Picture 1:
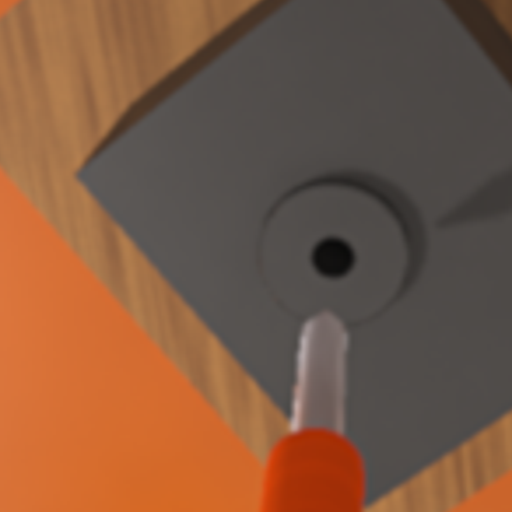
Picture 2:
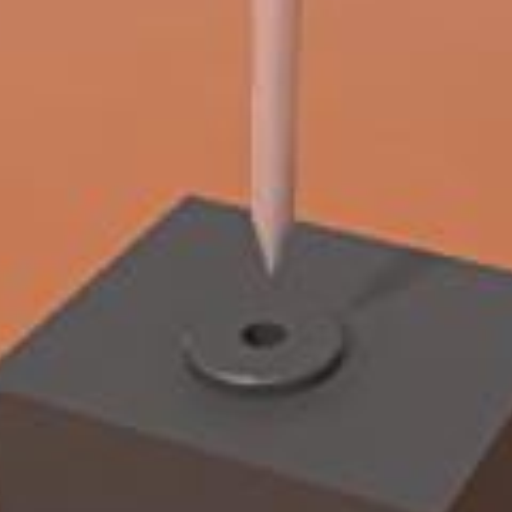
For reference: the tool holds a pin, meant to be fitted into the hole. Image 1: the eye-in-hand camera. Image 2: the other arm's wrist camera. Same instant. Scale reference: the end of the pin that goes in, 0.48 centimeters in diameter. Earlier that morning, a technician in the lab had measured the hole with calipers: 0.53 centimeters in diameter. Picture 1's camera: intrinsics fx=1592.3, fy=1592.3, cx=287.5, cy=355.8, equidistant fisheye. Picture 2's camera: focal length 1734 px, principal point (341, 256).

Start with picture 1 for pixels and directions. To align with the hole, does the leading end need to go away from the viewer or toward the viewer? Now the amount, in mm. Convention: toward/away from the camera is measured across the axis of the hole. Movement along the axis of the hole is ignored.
2.9 mm toward
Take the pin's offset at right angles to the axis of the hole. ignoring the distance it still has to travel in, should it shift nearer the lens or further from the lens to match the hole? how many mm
nearer the lens, 2.9 mm
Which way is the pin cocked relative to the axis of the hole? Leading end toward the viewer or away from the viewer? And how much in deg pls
2° away
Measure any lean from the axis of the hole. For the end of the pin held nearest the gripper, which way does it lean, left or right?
right
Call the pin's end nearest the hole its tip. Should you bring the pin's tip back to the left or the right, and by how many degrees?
The right, 3°
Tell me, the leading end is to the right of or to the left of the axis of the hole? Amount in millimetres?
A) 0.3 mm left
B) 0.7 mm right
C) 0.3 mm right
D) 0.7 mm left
B
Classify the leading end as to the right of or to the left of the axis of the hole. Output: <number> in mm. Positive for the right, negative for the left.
0.7
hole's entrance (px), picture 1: (333, 257)
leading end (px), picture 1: (326, 312)
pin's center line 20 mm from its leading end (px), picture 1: (321, 383)
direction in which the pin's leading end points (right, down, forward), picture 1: [0.05, -0.38, 0.92]
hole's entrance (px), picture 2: (263, 334)
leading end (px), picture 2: (272, 271)
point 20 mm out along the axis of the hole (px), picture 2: (258, 179)
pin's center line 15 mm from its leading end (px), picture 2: (274, 146)
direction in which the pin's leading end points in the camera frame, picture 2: [-0.04, 0.88, 0.48]
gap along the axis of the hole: 10.0 mm
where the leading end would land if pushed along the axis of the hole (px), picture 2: (274, 348)
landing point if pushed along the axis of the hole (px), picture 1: (333, 281)
